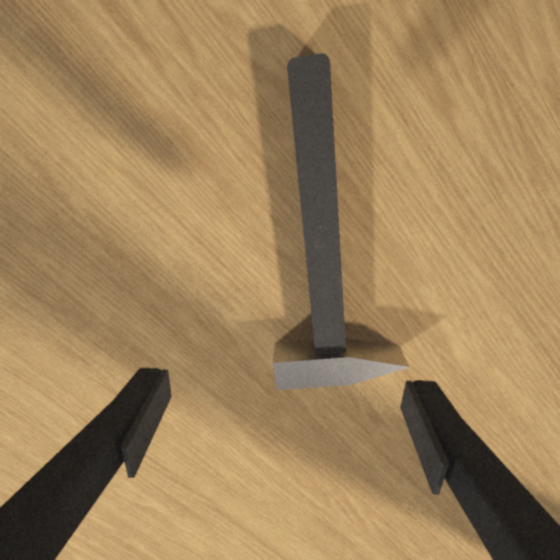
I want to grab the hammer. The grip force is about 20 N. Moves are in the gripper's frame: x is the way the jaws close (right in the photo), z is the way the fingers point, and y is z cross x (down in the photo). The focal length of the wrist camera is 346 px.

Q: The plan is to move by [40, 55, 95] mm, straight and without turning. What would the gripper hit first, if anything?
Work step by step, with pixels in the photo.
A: Path of the gripper's tip: [285, 388] to [346, 357]
Height above the table: 85 mm to -10 mm
After 82 mm, a finger hits the hammer at [409, 366].
Answer: The hammer

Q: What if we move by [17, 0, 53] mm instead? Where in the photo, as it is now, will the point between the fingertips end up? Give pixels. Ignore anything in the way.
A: [321, 316]

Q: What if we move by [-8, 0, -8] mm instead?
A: [261, 403]
